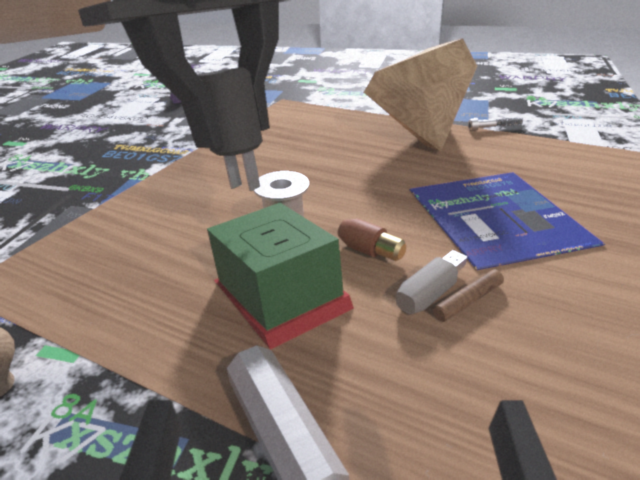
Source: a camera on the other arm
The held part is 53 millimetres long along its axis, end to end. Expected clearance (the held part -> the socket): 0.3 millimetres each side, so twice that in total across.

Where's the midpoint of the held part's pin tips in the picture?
x=245, y=188
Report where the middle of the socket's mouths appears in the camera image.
x=274, y=237
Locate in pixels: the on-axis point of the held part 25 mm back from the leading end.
x=234, y=135
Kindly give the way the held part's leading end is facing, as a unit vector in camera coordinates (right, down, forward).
[0.15, 0.91, 0.39]
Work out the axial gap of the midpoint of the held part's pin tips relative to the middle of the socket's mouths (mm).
16
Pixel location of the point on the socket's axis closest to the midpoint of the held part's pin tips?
x=269, y=204
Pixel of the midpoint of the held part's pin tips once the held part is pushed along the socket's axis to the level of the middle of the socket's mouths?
x=251, y=218
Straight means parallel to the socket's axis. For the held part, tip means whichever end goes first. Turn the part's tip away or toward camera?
away
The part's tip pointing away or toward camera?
toward
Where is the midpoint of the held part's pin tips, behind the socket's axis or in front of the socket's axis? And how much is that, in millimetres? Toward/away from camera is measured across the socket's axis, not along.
23 mm behind
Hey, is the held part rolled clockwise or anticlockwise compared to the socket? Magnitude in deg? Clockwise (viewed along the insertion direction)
20° anticlockwise
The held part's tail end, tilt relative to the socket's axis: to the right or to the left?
Left
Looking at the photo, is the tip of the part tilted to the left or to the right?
To the right.
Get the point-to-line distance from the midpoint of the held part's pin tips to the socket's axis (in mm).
25
